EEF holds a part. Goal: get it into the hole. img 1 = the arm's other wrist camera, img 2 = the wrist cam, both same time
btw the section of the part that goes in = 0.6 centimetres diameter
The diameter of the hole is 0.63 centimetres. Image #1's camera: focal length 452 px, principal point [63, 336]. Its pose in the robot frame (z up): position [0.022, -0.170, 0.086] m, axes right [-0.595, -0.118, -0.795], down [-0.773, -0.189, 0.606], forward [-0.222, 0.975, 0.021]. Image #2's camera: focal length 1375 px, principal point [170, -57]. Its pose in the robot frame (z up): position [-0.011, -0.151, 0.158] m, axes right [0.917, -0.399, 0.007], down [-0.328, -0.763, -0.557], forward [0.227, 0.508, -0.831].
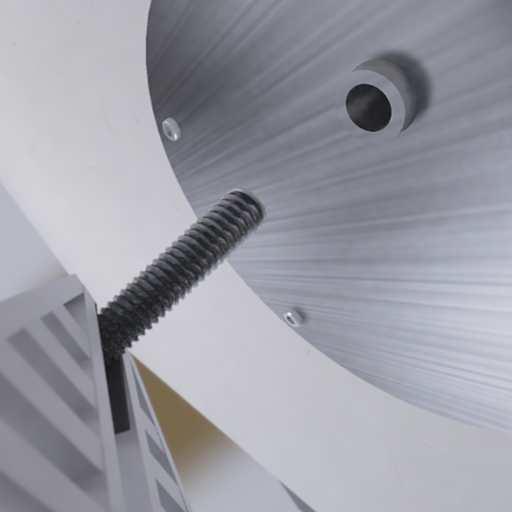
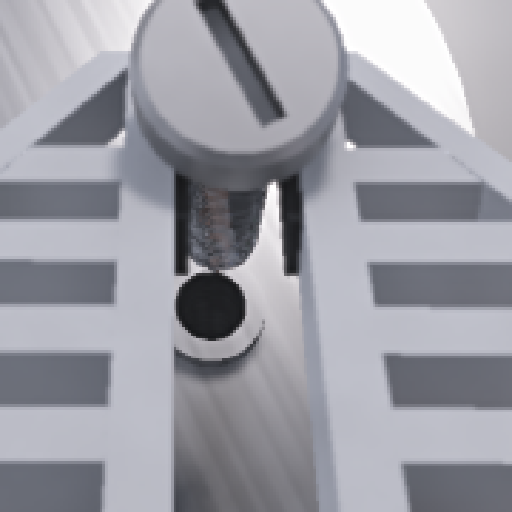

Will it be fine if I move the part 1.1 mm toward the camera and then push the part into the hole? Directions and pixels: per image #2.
No. That move goes the wrong way. Swing the part's back end 8° away from the camera, pivoting on its tip. Shift the part 1.1 mm away from the camera. Then slide it straight in.
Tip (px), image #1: [247, 206]
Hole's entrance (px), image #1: [367, 108]
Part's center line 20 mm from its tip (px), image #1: [128, 316]
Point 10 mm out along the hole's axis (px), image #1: [301, 158]
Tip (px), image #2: [219, 233]
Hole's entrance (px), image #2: [210, 305]
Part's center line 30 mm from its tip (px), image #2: [234, 101]
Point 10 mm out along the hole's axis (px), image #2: [214, 264]
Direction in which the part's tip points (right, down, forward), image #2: [0.00, 0.44, 0.90]
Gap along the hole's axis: 19.2 mm
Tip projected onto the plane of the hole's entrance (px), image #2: [211, 317]
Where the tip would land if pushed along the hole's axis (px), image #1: [375, 109]

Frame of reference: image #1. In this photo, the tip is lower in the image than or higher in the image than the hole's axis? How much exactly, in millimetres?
Lower, 0.6 mm

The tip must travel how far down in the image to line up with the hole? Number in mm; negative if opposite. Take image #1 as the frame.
-0.6
